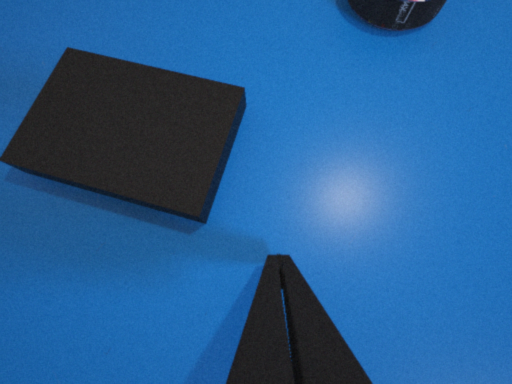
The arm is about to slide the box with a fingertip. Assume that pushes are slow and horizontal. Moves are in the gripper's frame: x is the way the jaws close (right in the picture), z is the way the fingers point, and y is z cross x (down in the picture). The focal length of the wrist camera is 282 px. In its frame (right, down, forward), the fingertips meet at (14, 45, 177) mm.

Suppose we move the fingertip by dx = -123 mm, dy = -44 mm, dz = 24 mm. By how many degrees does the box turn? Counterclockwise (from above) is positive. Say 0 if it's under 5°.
0
